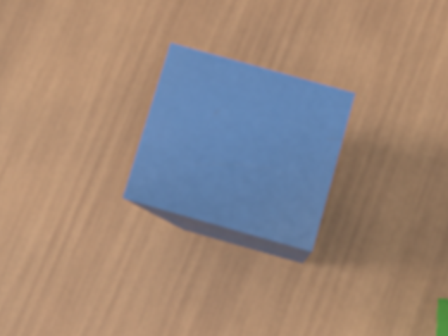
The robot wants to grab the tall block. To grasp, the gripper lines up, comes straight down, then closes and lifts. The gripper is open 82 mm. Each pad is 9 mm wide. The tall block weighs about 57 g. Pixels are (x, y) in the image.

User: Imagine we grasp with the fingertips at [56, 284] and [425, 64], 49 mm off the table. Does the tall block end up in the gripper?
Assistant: Yes
